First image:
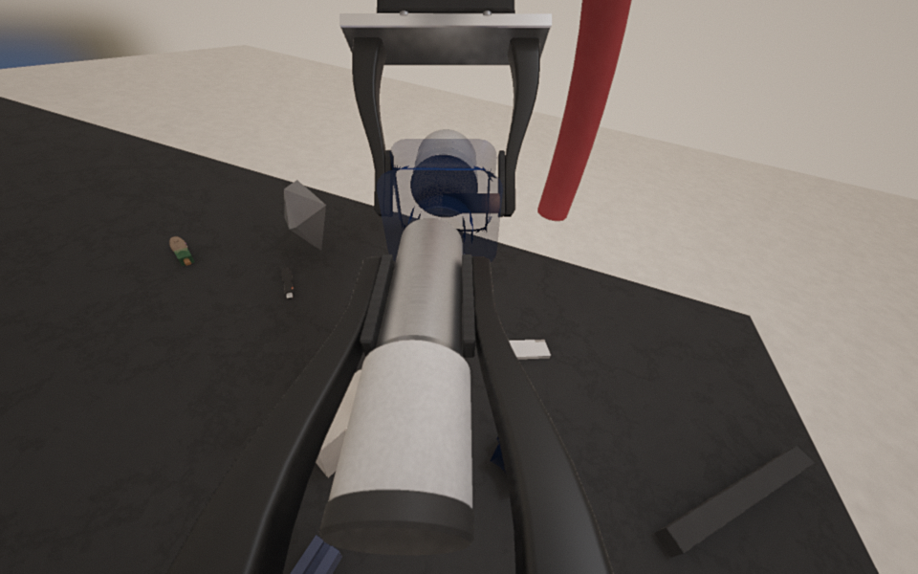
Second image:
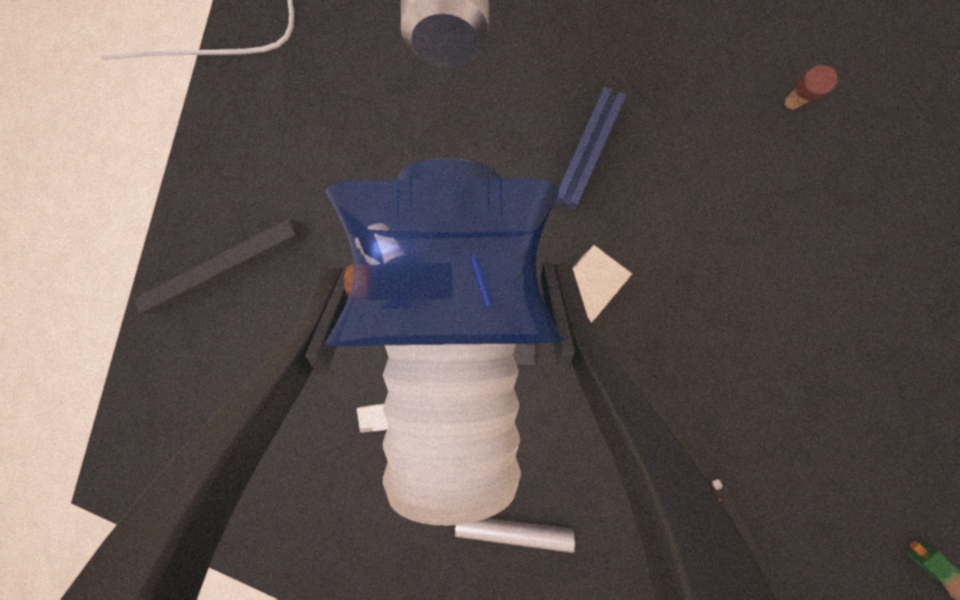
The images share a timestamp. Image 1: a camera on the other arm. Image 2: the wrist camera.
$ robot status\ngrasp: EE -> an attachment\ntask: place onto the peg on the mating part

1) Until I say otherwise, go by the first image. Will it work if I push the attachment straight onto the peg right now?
Not yet. Move the attachment 2.5 mm to the left and 14.4 mm toward the viewer. Then slide it straight on.
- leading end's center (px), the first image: (440, 236)
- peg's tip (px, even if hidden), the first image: (432, 240)
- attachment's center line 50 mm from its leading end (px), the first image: (445, 175)
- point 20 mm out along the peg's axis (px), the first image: (436, 204)
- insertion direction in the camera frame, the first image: [-0.01, 0.69, -0.72]
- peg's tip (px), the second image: (445, 43)
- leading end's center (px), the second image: (450, 181)
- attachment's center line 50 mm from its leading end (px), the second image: (452, 393)
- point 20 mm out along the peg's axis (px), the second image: (446, 139)
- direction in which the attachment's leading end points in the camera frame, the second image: [-0.01, -1.00, 0.06]
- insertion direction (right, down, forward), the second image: [-0.01, -1.00, 0.06]
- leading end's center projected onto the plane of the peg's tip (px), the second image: (449, 91)
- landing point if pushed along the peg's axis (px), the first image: (436, 277)
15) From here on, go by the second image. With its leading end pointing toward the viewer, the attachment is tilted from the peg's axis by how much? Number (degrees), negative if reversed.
0
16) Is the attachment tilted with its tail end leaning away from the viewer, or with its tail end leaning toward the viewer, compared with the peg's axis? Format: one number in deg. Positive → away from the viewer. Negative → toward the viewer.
0
